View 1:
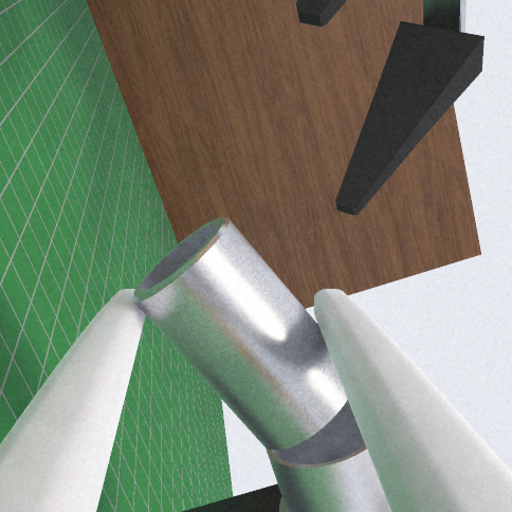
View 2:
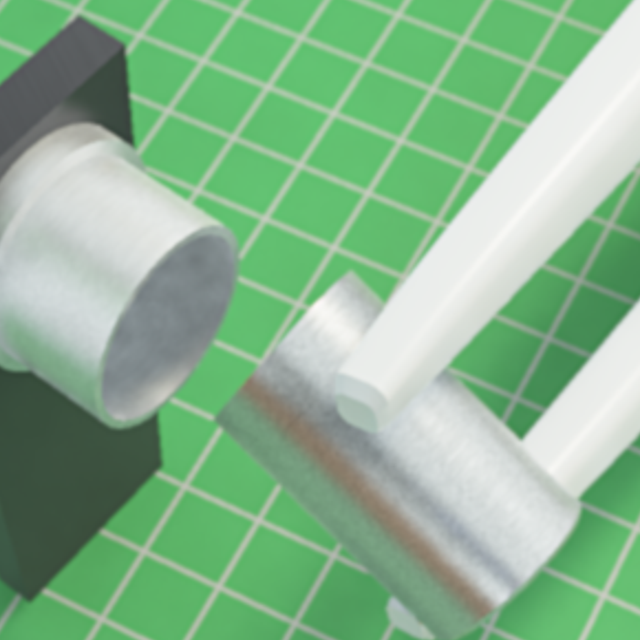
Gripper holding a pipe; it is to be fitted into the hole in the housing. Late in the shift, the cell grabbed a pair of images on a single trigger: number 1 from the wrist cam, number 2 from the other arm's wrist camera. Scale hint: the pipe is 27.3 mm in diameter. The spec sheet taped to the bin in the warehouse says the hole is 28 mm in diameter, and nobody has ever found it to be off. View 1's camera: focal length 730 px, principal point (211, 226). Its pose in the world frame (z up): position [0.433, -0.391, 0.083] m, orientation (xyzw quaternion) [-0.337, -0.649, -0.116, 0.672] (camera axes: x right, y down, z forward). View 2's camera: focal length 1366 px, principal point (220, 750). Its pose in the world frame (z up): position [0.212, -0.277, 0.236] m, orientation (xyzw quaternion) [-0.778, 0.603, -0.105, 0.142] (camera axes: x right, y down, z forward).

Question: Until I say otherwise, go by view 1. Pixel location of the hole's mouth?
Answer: (325, 429)
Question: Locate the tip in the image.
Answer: (306, 403)
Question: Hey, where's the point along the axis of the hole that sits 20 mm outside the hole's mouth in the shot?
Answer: (301, 356)
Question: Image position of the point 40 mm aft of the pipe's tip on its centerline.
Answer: (194, 274)
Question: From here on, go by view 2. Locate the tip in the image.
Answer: (281, 346)
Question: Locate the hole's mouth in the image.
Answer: (169, 330)
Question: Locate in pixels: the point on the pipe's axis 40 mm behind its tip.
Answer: (484, 549)
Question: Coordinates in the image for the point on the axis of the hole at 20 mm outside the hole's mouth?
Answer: (284, 409)
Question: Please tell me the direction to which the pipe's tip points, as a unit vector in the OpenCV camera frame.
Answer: [-0.72, -0.68, -0.13]
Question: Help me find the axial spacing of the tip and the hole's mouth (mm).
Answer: 12.6 mm
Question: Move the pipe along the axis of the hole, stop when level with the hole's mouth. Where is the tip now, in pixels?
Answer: (210, 299)
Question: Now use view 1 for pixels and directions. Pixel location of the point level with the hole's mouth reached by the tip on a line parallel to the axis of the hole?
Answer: (322, 450)
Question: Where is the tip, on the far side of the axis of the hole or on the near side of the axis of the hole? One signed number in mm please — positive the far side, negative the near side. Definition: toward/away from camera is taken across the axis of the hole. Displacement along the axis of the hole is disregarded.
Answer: -8.8
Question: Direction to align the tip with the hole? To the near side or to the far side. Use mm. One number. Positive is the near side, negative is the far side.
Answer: -8.8
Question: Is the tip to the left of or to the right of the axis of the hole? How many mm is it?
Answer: Left, 2.3 mm
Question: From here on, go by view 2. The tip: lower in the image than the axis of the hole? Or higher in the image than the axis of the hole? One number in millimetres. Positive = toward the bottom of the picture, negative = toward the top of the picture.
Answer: -6.5
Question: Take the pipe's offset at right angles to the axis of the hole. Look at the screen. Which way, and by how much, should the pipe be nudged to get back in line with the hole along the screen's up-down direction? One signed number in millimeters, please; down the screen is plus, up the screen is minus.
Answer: +6.5 mm
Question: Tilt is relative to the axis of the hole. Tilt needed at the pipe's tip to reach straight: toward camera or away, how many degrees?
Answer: Away, 19°
